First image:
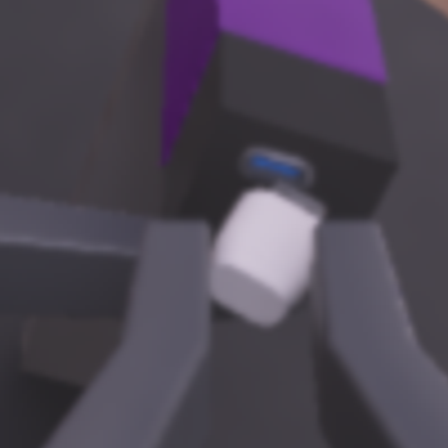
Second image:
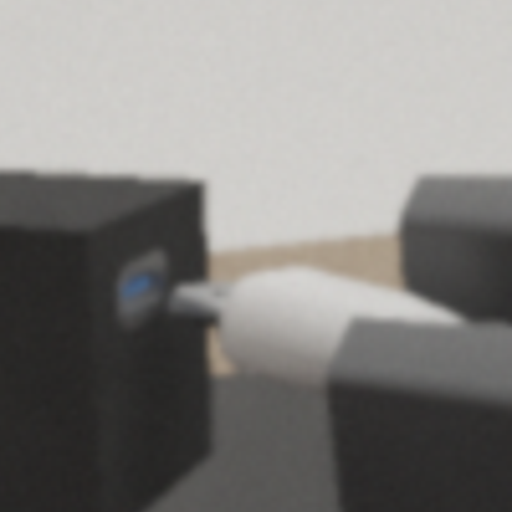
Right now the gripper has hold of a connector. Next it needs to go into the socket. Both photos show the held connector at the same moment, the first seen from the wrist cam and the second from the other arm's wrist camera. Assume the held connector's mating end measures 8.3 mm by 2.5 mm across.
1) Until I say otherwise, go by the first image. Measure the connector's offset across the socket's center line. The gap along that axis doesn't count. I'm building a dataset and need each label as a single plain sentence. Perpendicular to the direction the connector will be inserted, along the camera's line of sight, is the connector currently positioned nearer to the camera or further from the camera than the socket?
It is positioned further from the camera.
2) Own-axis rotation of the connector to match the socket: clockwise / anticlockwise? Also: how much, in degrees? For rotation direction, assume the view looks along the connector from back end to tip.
Anticlockwise, 3 degrees
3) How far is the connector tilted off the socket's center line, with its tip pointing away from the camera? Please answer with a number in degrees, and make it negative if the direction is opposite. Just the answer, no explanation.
4
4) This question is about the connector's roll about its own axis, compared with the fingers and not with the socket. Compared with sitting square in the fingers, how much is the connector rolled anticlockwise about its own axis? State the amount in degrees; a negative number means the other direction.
-24
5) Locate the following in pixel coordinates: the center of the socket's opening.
x=276, y=169
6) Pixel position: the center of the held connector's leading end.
x=298, y=198
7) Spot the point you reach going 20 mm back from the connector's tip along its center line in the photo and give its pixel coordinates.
x=255, y=277
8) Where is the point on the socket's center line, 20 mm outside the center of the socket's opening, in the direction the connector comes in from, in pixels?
x=282, y=254
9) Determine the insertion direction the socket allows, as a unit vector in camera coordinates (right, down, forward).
[0.00, -0.62, 0.79]
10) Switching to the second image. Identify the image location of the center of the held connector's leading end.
x=199, y=298
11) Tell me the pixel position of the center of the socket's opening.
x=142, y=289
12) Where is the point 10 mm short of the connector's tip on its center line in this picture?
x=294, y=324
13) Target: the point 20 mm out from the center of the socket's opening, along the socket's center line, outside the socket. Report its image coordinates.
x=375, y=306
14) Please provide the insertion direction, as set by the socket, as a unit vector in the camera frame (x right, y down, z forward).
[-0.96, -0.11, 0.27]
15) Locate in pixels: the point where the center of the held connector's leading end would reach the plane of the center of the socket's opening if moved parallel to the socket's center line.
x=160, y=295
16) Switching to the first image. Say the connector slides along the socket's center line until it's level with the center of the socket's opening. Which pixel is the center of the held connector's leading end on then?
x=297, y=184
